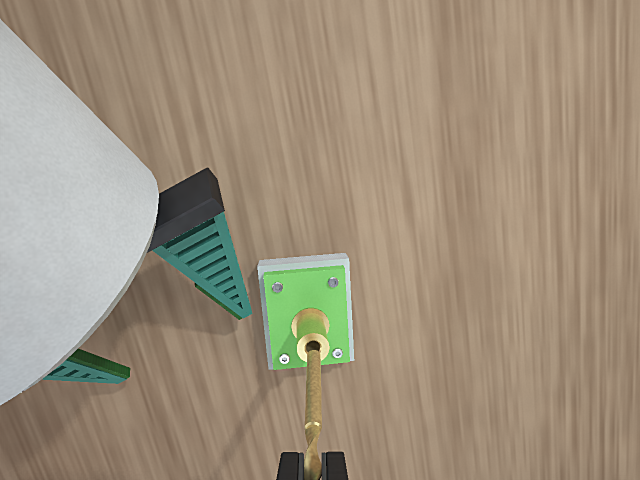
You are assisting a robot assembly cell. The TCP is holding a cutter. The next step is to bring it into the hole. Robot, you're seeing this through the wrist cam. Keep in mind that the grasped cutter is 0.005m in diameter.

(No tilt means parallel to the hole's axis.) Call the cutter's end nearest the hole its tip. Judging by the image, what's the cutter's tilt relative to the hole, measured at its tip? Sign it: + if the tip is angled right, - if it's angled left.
5°
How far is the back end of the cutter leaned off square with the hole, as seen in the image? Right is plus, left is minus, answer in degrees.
-5°
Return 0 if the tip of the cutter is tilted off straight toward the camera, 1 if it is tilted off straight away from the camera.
0
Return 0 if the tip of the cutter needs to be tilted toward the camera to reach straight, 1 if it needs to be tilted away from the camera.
1
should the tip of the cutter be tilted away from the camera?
yes
